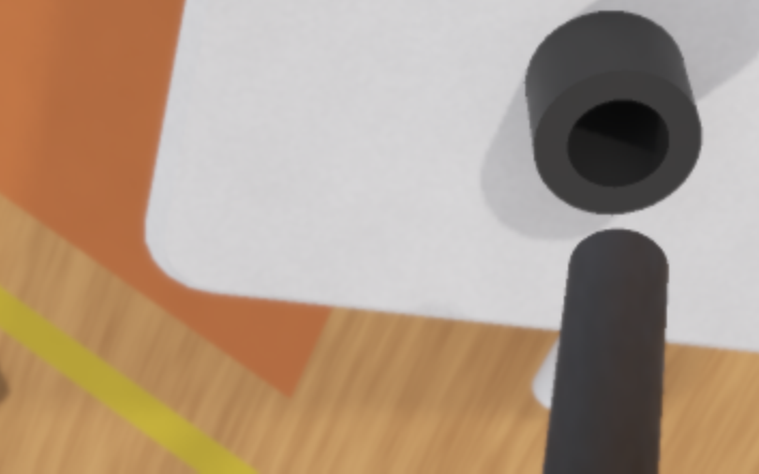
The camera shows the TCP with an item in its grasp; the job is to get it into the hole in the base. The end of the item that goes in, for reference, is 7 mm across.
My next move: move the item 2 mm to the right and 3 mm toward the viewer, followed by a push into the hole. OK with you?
No. That move goes the wrong way. Tilt the item's tail end 10° to the right, pivoting on its leading end. Shift the item 2 mm to the right and 3 mm away from the viewer. Then guide it straight in.

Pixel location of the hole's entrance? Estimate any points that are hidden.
[618, 143]

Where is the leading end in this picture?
[618, 269]

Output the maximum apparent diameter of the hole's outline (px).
103 px

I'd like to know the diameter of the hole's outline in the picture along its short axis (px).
86 px

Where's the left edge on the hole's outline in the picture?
[567, 154]

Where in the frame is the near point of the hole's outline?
[610, 100]

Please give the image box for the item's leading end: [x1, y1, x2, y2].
[568, 228, 668, 308]

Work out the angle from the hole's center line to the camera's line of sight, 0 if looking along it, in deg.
34°

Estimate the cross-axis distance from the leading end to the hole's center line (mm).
4 mm
